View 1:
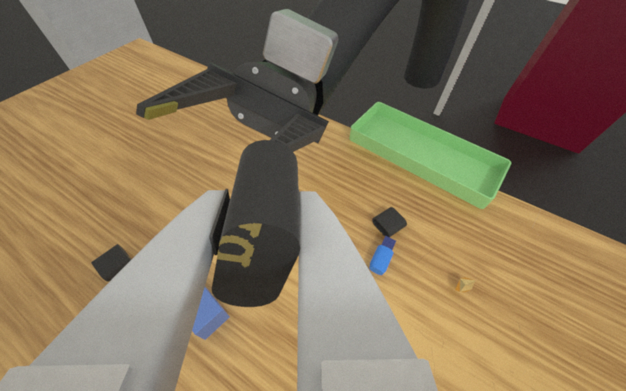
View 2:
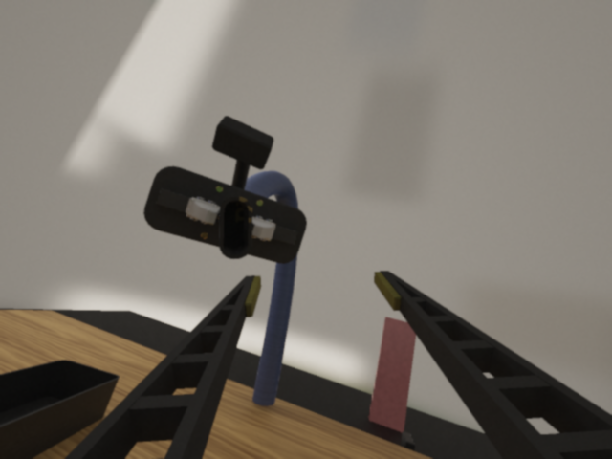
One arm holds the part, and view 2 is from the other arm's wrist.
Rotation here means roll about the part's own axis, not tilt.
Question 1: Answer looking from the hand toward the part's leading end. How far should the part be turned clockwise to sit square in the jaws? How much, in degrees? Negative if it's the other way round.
-16
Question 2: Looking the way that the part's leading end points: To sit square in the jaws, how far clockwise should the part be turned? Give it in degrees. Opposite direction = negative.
-16
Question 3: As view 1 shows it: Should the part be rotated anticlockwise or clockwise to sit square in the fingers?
anticlockwise
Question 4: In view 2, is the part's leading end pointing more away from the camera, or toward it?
toward
